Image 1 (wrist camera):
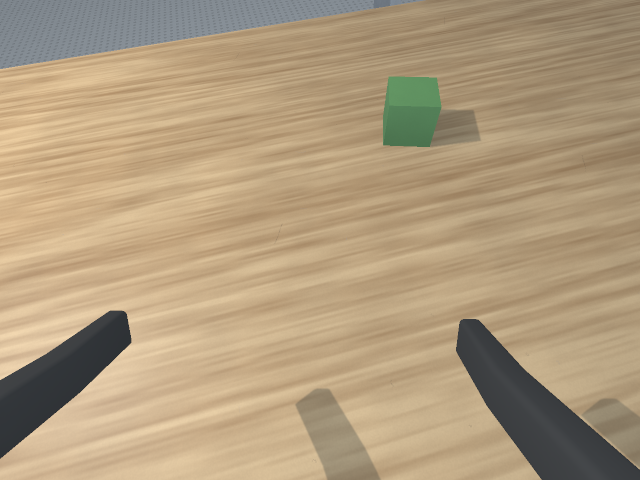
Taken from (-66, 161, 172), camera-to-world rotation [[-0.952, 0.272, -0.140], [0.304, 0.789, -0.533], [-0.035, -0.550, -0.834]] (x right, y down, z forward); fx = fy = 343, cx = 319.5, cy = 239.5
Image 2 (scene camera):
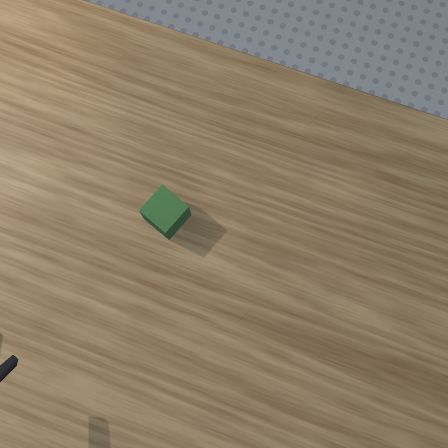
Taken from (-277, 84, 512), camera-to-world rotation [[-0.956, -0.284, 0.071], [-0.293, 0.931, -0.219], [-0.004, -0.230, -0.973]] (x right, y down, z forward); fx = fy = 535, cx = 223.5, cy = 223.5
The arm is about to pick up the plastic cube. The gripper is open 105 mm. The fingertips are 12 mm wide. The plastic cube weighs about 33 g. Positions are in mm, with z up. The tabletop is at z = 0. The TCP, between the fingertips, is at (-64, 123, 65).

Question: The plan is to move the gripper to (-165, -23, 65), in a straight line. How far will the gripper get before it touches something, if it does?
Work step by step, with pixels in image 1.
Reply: Path of the gripper's tip: (289, 332) to (391, 46)
Height above the table: 65 mm to 65 mm
Nothing is in the way.
Answer: All the way

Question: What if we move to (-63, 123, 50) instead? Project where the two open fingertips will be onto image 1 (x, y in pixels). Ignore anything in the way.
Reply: (148, 342) and (443, 350)

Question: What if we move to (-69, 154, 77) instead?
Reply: (128, 419) and (561, 437)
